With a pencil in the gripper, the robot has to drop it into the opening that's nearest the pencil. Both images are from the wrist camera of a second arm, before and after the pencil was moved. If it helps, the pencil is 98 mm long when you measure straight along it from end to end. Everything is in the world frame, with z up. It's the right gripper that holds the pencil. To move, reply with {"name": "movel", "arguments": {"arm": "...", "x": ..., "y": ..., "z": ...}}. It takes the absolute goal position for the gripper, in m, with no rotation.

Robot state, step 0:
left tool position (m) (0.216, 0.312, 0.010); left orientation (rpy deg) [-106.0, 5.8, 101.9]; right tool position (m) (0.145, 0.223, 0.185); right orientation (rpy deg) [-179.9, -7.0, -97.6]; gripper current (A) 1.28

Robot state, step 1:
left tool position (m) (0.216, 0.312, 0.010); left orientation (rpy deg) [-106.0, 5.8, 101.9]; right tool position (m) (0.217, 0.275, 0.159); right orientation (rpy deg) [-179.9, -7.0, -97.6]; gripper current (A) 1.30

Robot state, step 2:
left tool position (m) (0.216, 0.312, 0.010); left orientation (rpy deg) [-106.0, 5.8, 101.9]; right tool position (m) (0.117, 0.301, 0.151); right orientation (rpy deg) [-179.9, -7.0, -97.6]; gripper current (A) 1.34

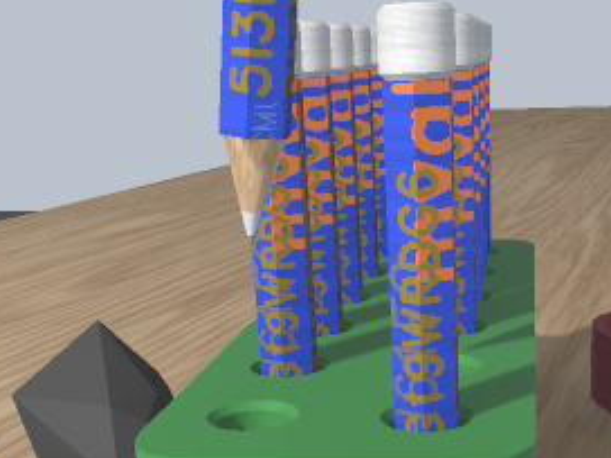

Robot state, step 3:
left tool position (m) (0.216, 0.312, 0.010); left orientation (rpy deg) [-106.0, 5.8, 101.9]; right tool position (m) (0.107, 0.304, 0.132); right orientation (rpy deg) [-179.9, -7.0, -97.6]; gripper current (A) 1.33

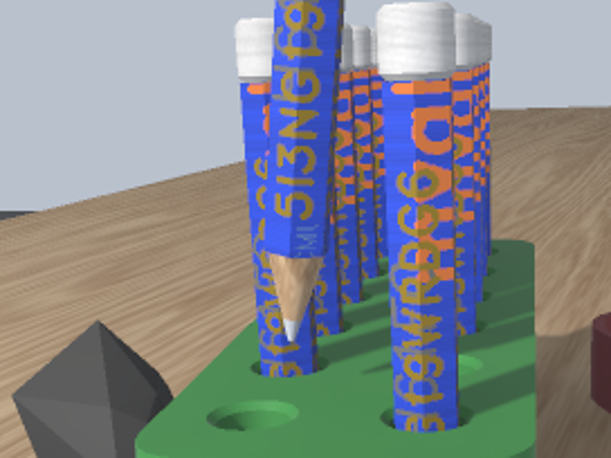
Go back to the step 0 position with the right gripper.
{"name": "movel", "arguments": {"arm": "right", "x": 0.145, "y": 0.223, "z": 0.185}}
